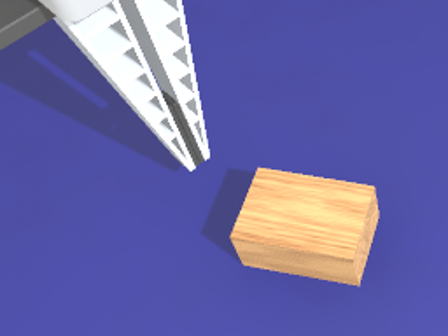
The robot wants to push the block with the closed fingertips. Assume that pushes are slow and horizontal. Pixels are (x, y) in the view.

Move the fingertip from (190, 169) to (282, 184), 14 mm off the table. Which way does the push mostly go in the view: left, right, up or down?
right

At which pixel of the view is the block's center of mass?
(308, 226)

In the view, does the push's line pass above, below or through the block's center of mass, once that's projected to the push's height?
Above it

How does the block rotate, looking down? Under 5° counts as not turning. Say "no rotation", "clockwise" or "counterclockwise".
clockwise
